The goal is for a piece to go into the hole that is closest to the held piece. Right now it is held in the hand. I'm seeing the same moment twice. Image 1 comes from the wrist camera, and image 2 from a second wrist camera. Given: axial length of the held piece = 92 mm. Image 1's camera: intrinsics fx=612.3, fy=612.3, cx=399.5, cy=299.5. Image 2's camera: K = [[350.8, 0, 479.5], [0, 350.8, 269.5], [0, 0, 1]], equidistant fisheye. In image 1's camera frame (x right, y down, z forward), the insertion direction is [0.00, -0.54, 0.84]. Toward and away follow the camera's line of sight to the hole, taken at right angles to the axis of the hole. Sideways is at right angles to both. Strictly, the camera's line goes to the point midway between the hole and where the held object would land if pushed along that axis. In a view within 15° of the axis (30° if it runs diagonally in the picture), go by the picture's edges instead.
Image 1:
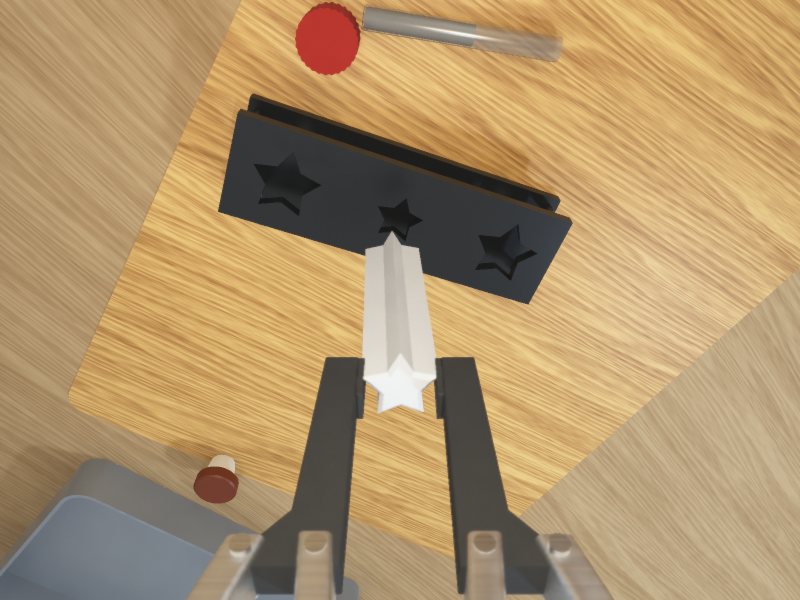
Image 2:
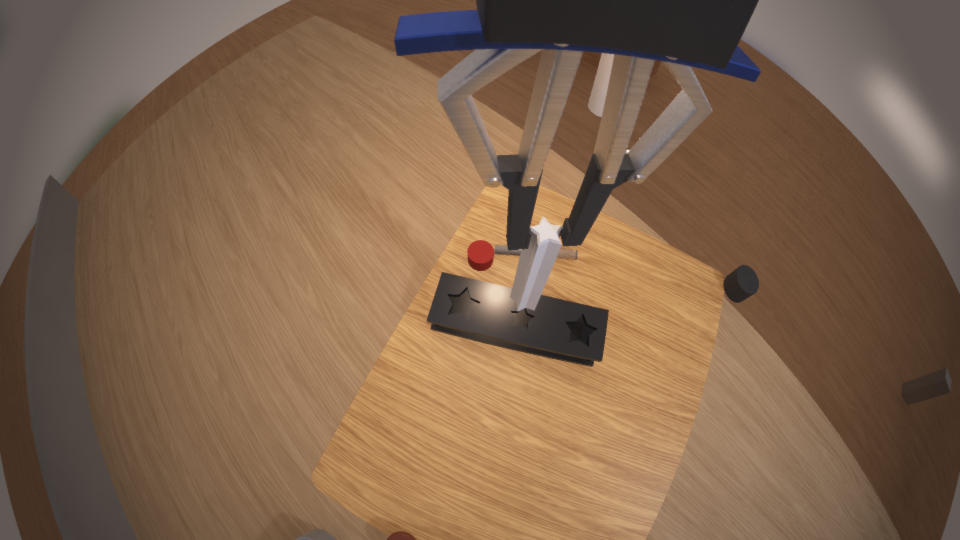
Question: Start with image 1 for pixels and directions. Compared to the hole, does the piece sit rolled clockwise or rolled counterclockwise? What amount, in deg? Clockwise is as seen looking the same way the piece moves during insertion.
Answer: counterclockwise, 19.0°
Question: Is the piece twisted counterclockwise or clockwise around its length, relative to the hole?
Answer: counterclockwise
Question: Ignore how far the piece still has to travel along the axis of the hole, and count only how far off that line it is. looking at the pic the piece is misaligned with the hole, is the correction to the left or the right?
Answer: to the right
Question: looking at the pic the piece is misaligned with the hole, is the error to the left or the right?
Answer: to the left
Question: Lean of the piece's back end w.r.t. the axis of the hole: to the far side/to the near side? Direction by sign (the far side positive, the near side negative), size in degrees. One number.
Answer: -4.7
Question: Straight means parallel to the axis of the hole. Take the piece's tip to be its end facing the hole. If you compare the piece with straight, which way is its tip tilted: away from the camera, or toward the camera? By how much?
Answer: Away from the camera, 4.7 degrees
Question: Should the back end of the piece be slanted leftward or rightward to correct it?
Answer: It should be slanted leftward.
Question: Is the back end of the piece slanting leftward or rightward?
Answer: It slants rightward.
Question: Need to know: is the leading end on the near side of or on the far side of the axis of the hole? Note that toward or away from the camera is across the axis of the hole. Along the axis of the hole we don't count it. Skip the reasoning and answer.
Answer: near side
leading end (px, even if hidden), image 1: [392, 255]
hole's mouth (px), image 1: [398, 220]
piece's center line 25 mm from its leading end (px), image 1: [393, 282]
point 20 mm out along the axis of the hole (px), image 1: [398, 239]
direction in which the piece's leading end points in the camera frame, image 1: [-0.04, -0.47, 0.88]
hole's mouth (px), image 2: [521, 317]
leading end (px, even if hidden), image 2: [524, 300]
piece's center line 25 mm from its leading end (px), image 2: [528, 286]
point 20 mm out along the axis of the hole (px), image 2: [524, 310]
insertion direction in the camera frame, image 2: [0.00, 0.42, 0.91]
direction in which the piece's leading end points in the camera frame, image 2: [-0.03, 0.49, 0.87]
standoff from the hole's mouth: 38 mm
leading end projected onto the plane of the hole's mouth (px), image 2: [519, 315]
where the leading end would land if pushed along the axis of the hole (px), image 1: [393, 216]
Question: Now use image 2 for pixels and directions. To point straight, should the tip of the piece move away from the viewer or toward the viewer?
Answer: away
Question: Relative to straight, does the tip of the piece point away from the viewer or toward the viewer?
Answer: toward
